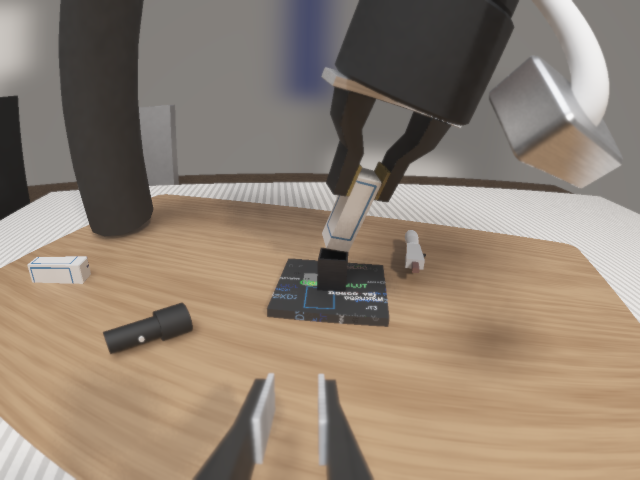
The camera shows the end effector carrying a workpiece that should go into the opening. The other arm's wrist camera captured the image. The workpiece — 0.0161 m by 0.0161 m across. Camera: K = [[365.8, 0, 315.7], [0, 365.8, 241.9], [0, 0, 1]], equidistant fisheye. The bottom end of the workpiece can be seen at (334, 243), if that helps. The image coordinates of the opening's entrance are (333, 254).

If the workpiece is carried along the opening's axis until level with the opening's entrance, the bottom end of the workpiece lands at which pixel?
(334, 250)
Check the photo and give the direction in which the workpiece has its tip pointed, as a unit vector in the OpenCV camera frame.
[-0.32, 0.77, 0.55]
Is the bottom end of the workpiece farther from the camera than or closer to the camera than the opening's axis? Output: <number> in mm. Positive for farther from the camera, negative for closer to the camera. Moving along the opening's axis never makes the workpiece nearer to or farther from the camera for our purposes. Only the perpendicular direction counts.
5.8
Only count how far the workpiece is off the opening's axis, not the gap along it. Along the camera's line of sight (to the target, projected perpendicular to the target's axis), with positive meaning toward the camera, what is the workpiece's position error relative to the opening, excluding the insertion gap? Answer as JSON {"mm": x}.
{"mm": -5.8}
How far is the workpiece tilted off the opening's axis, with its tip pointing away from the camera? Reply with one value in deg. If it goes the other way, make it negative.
12
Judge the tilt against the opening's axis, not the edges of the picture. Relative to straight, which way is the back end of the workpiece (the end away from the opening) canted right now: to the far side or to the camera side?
Camera side
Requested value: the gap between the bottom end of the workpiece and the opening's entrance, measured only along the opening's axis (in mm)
5.4
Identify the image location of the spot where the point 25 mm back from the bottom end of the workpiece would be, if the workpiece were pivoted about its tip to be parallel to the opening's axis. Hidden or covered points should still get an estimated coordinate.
(336, 207)
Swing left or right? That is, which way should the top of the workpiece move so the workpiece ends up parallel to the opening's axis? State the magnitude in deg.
18 deg left
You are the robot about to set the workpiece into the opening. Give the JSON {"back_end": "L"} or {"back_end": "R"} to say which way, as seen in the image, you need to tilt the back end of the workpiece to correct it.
{"back_end": "L"}
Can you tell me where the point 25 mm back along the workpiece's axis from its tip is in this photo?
(348, 213)
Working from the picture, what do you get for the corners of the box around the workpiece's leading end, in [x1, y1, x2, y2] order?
[322, 235, 346, 251]
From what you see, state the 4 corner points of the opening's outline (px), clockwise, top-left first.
(322, 248), (346, 250), (345, 260), (319, 258)
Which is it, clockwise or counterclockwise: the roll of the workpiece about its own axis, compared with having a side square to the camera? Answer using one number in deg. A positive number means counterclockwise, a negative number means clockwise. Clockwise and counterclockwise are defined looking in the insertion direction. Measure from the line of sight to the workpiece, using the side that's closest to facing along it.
26
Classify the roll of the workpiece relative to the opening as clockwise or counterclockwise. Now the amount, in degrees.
19 deg counterclockwise
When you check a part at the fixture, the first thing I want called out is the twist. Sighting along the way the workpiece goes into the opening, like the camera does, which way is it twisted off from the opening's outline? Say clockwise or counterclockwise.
counterclockwise
